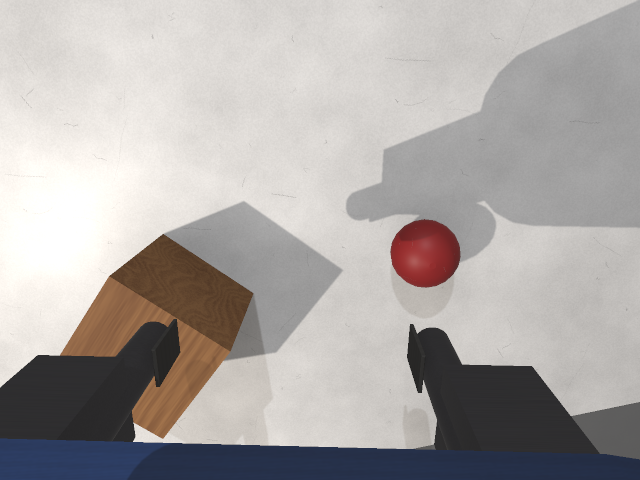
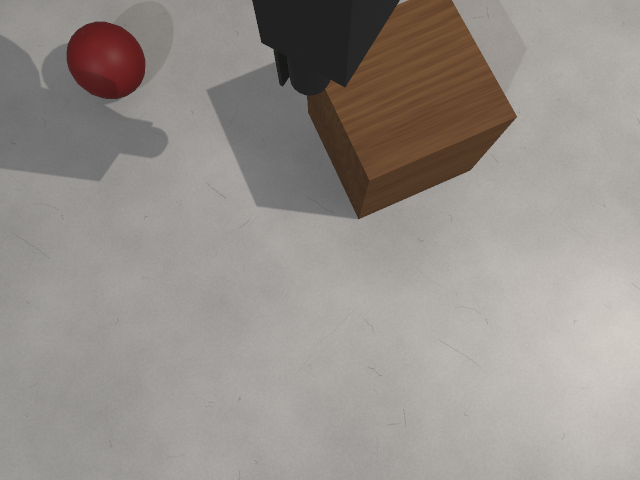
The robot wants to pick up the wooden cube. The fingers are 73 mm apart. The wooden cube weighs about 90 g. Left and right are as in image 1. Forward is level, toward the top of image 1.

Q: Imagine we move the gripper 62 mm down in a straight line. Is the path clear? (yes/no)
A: no
